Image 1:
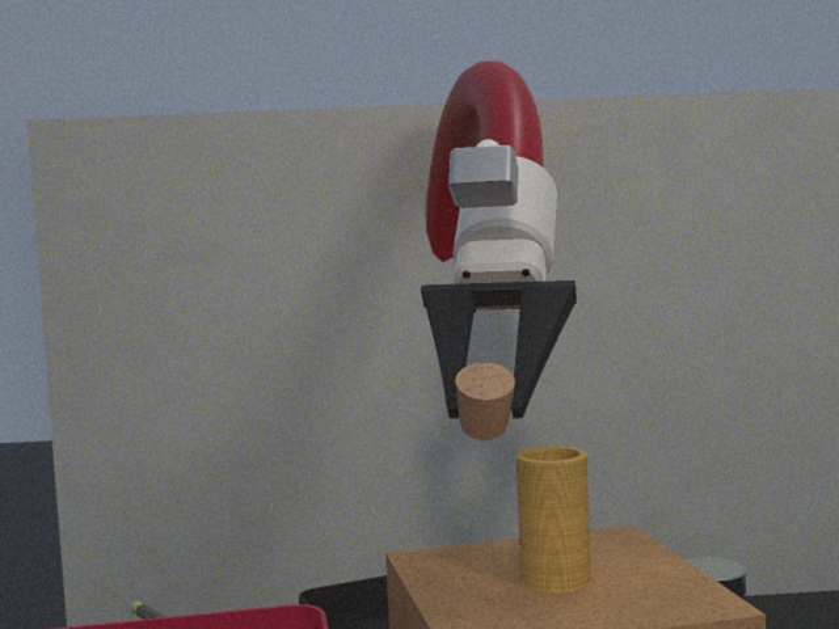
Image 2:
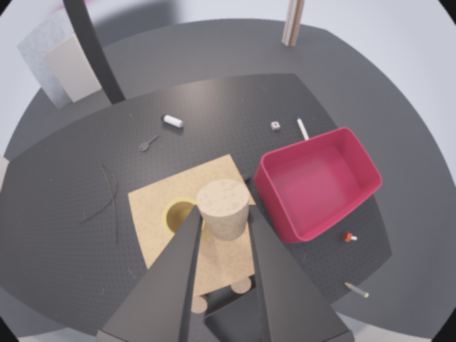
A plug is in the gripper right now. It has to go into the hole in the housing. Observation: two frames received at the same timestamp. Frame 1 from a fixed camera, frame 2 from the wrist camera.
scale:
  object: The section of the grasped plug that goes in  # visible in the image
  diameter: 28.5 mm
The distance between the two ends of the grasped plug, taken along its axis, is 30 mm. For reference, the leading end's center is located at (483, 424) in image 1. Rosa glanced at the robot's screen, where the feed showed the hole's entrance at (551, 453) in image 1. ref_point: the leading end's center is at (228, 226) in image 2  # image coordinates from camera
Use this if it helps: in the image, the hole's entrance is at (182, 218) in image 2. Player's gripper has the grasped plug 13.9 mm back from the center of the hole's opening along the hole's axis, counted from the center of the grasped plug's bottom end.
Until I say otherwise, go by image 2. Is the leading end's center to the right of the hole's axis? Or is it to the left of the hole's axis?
Right

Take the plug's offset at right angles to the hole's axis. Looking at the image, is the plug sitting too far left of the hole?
No

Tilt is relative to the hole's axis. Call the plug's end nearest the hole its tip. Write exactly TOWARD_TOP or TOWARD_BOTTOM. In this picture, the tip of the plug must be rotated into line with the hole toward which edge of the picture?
TOWARD_TOP

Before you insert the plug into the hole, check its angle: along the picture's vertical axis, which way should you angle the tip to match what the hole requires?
Up

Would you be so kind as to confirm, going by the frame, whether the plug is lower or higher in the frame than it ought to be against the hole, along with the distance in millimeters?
Lower, 7.2 mm

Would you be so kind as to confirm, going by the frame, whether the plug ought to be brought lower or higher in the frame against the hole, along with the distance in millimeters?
Higher, 7.2 mm

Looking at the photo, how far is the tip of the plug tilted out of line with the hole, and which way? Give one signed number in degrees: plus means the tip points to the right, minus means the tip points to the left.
7°

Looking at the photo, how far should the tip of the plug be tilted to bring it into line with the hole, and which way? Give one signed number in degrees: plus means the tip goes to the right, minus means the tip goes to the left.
-7°
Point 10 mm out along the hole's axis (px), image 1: (550, 434)
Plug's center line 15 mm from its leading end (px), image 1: (484, 402)
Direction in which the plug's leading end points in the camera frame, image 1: [0.01, 0.82, 0.58]
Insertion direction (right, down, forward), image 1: [0.04, 0.99, 0.10]
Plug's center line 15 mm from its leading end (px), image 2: (225, 212)
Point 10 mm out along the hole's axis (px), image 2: (179, 216)
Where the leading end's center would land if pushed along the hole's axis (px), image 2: (227, 228)
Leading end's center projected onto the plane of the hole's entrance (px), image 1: (484, 450)

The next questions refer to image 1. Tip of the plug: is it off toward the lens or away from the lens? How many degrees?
Away from the lens, 30°

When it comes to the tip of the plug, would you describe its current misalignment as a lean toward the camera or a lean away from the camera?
Away

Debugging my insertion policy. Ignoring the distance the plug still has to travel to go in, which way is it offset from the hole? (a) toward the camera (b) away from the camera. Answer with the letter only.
b
